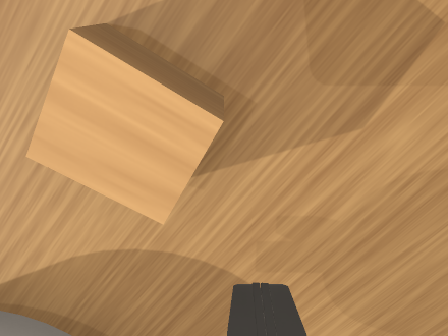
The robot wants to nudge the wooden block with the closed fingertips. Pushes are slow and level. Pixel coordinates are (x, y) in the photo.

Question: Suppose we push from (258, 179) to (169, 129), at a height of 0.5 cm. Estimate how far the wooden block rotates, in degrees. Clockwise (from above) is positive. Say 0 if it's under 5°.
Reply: 0
